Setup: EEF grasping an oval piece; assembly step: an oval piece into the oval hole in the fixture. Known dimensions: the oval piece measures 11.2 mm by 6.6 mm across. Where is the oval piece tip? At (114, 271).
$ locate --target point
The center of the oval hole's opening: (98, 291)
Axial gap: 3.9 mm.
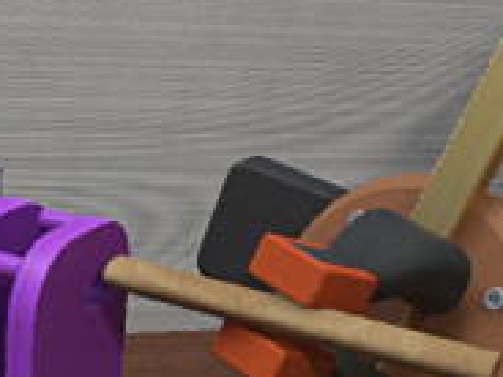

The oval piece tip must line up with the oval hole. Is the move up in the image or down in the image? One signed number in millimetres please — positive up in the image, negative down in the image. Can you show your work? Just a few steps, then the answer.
Leading end at (114, 271), oval hole at (98, 291)
Gap along the axis ≈ 3.9 mm
Pushed straight in, it lands at (97, 267)
Its miss has a component of 23.0 px up in the image
Scale that way ≈ 4.86 px/mm
Offset = 23.0 / 4.86 = 4.7 mm
Final answer: -4.7

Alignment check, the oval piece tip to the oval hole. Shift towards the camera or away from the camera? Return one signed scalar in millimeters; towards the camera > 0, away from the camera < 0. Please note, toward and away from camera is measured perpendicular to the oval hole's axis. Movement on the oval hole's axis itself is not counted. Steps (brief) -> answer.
Leading end at (114, 271), oval hole at (98, 291)
Gap along the axis ≈ 3.9 mm
Pushed straight in, it lands at (97, 267)
Its miss has a component of 6.7 px towards the camera
Scale that way ≈ 2.04 px/mm
Offset = 6.7 / 2.04 = 3.3 mm
Final answer: -3.3
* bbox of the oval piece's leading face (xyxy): [101, 255, 126, 287]
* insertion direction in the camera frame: [-0.89, -0.28, 0.35]
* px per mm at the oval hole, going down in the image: 4.8
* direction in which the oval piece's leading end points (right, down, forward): [-0.89, -0.29, 0.34]
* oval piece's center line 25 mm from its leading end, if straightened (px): (226, 299)
